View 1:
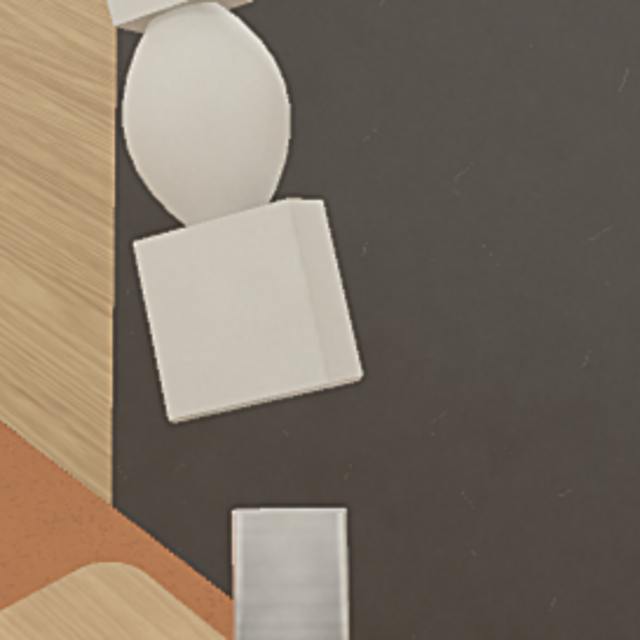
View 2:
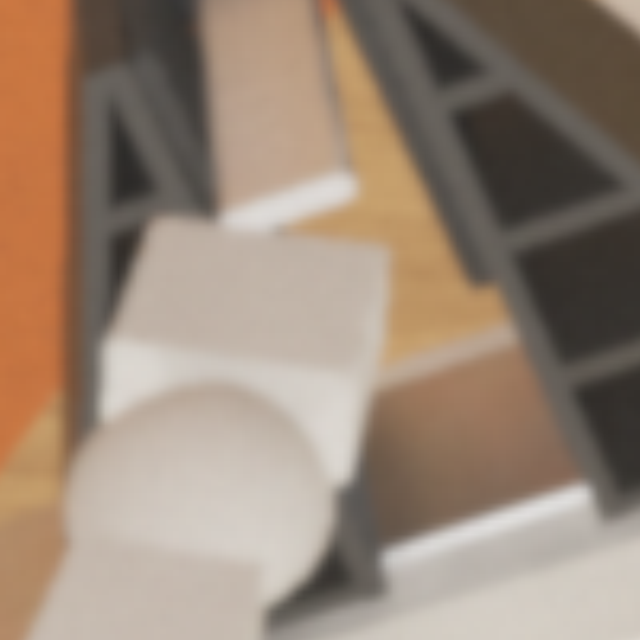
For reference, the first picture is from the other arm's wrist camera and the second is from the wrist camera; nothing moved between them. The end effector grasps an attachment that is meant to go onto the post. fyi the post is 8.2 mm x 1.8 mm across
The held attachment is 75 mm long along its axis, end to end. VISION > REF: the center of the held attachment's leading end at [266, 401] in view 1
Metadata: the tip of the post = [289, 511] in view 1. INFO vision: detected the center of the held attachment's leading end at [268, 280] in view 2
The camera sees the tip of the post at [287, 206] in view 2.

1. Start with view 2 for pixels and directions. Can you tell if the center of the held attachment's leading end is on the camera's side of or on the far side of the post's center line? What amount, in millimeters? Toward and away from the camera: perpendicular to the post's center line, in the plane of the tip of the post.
0 mm
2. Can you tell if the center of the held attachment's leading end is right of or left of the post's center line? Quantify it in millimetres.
Left, 2 mm
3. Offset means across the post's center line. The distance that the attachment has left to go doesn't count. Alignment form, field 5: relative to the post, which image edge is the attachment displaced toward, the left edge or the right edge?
Left edge
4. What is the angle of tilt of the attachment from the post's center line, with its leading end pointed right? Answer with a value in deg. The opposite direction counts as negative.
13
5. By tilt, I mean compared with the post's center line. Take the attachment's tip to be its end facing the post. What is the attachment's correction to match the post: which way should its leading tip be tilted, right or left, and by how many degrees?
Left, 13 degrees
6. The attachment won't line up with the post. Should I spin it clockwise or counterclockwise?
Spin it 24° counterclockwise.
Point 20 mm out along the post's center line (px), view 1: [284, 228]
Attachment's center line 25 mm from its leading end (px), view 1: [195, 70]
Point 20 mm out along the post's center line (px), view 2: [318, 416]
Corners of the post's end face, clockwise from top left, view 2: [216, 217], [347, 170], [359, 195], [228, 242]
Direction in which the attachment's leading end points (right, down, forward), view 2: [0.26, -0.41, 0.87]
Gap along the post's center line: 8 mm
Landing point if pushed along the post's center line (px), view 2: [259, 205]
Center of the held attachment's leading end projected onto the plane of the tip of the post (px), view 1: [268, 509]
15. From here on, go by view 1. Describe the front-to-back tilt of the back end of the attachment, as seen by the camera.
Leaning away from the camera
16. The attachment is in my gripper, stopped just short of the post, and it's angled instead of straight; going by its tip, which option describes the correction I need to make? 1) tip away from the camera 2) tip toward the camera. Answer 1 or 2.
1
